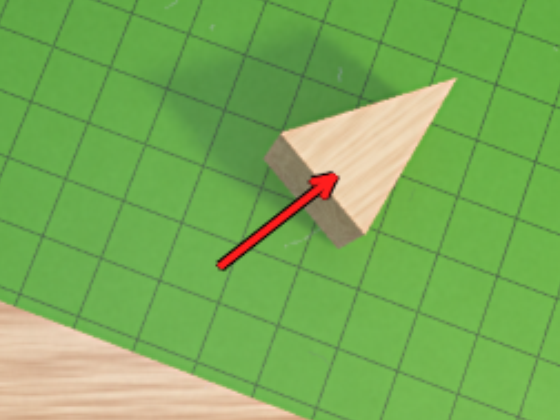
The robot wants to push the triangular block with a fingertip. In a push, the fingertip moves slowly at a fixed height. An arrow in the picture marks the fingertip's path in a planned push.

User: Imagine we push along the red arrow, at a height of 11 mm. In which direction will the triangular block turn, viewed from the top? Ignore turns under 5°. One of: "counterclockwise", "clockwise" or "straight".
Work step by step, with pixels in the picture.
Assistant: The push goes from (221, 265) to (332, 177).
In the picture, it goes mostly right.
The center of mass is at (353, 160).
The push's line passes through the center of mass.
Pushing right, through the center of mass, slides it with almost no turn.
Answer: straight
